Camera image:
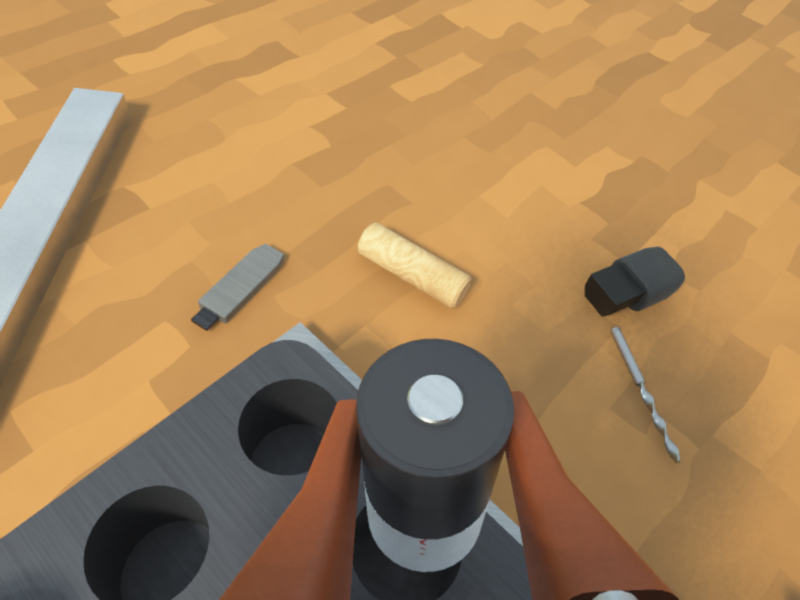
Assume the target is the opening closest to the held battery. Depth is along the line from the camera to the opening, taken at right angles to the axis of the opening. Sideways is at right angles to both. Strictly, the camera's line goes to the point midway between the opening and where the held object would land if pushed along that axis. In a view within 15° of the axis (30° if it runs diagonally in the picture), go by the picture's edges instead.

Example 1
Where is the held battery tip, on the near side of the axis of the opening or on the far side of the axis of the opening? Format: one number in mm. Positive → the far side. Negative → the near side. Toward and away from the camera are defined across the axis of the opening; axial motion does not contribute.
3.2

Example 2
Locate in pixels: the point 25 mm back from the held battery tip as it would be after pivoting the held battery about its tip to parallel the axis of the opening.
(442, 474)

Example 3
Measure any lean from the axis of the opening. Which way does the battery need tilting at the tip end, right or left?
Left

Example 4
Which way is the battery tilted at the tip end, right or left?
Right

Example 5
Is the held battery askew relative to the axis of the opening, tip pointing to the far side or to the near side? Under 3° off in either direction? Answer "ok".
ok

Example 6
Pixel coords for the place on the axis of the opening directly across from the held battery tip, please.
(416, 523)

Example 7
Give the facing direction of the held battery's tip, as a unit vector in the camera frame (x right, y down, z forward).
[-0.01, 0.65, 0.76]

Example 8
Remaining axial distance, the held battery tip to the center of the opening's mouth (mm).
Can't tell exactly from nearly end-on: roughly 5 to 22 mm. A side view would settle it.

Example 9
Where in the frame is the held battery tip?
(424, 511)

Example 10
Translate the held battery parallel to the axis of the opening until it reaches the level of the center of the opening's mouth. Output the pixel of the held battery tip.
(414, 533)
